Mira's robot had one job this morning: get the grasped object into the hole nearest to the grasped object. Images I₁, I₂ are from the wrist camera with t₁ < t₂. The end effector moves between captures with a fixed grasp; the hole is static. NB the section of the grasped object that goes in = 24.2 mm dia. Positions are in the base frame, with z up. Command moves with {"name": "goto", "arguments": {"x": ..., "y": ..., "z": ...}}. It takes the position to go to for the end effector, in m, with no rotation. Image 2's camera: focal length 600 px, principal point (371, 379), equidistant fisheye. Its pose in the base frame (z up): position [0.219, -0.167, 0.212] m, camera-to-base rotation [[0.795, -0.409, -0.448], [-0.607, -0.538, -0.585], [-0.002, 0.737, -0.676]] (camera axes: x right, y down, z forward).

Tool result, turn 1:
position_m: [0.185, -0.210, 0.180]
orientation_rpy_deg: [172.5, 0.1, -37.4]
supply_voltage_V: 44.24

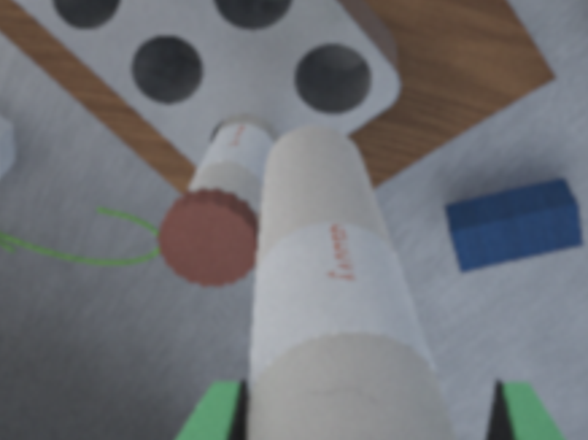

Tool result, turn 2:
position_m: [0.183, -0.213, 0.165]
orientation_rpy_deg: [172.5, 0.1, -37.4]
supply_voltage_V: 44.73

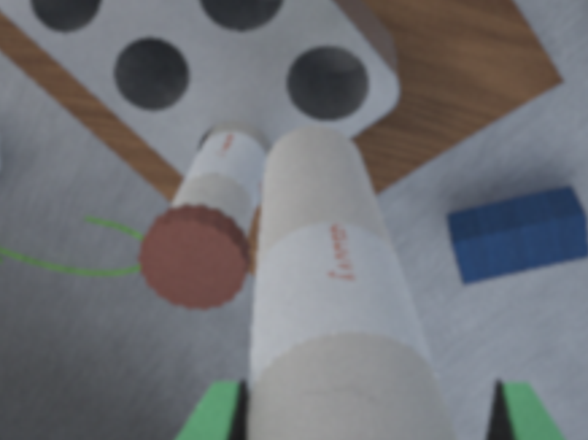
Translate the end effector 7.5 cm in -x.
{"name": "goto", "arguments": {"x": 0.108, "y": -0.213, "z": 0.165}}
